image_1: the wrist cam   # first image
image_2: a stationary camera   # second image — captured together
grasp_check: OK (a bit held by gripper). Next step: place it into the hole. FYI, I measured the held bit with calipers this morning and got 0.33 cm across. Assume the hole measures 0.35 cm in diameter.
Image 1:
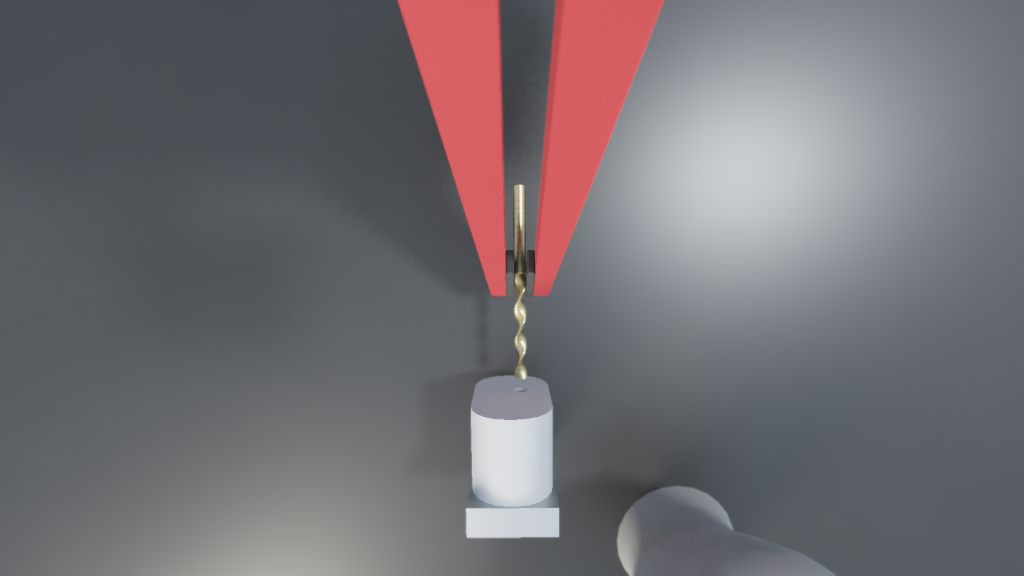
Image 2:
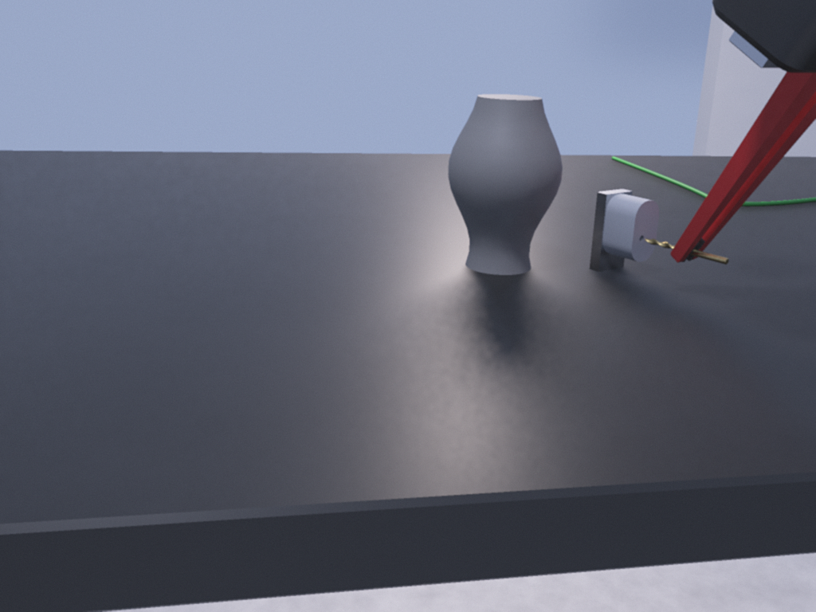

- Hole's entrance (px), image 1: x=520, y=389
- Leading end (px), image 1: x=520, y=377
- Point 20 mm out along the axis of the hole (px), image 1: x=520, y=315
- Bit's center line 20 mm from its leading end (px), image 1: x=520, y=301
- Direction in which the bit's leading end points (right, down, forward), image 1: [0.01, 0.99, 0.12]
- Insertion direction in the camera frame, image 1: [0.01, 0.99, 0.12]
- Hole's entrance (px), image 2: x=641, y=238
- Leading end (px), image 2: x=646, y=239
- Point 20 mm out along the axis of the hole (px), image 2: x=672, y=246
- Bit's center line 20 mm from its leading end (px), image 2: x=677, y=248
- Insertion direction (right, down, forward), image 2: [-0.58, -0.27, 0.77]
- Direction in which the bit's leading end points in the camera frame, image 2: [-0.58, -0.27, 0.77]
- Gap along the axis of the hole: 3.4 mm
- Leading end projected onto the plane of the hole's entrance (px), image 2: x=641, y=238
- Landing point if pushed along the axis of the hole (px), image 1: x=520, y=389
